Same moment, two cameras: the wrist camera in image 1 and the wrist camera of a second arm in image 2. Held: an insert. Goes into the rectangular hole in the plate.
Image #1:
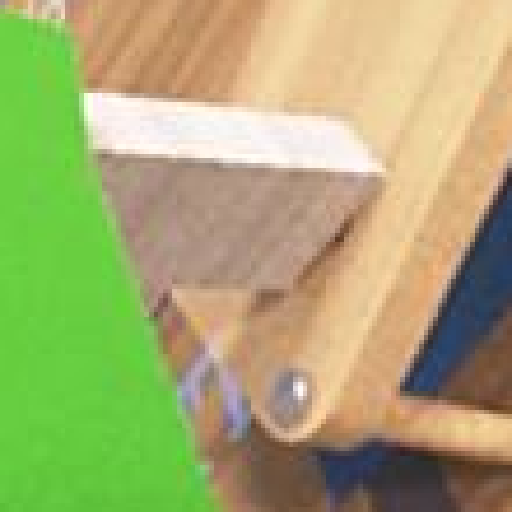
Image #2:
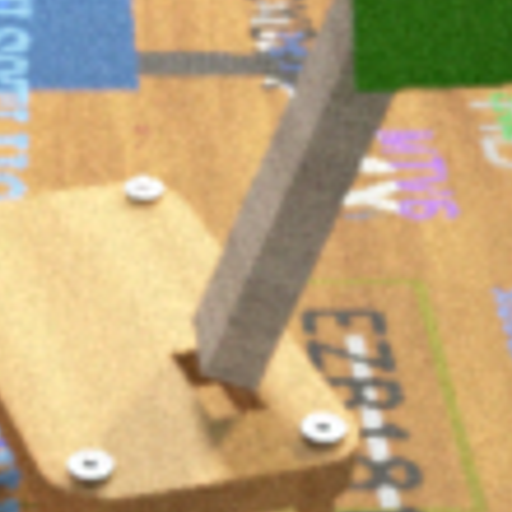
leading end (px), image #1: (315, 206)
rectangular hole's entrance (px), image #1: (330, 218)
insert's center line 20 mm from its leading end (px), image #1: (183, 198)
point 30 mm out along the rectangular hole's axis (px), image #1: (72, 153)
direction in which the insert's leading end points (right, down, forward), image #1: [0.75, 0.11, 0.65]
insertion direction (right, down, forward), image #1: [0.90, 0.25, 0.35]
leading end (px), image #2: (222, 354)
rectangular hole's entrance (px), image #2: (216, 380)
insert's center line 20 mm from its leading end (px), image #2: (284, 218)
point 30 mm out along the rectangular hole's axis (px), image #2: (231, 171)
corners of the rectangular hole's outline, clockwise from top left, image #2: (167, 353), (221, 345), (268, 409), (212, 418)
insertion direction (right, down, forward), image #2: [0.02, 0.81, 0.58]
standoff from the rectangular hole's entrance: 3.0 mm
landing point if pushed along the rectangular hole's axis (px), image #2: (221, 374)
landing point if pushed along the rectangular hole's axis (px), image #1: (340, 212)

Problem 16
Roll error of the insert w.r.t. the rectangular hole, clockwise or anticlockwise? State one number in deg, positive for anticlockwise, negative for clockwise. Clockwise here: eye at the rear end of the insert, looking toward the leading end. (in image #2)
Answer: -16

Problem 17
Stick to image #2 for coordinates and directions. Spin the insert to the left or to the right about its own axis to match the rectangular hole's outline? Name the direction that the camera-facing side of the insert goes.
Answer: right

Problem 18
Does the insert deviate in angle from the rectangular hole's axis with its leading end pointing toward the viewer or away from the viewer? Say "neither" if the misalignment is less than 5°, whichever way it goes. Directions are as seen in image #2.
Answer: toward

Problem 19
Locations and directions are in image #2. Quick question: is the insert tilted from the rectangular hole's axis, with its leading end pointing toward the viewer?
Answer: yes

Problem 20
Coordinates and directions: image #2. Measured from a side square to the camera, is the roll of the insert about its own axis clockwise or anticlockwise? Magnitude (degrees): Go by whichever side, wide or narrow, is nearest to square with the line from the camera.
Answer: anticlockwise, 16°

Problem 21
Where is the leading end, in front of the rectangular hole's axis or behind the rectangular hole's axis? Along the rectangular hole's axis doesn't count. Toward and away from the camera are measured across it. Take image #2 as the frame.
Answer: behind
